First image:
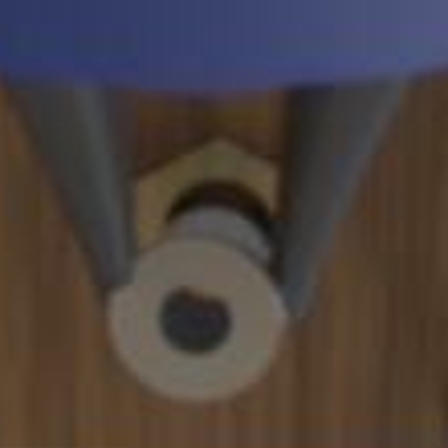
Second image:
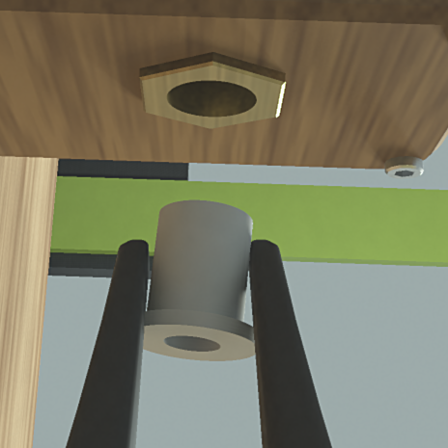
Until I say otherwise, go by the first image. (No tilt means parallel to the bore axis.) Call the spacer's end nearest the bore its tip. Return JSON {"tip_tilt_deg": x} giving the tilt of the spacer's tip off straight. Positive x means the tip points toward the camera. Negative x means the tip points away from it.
{"tip_tilt_deg": -5}

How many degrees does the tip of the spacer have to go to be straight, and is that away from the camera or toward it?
5°, toward the camera

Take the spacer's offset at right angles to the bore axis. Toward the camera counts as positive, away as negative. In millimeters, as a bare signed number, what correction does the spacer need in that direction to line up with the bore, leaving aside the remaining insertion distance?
-3.9

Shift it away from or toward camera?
Away

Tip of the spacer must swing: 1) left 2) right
1

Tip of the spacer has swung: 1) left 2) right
2

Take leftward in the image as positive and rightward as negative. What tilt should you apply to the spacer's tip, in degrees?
4°
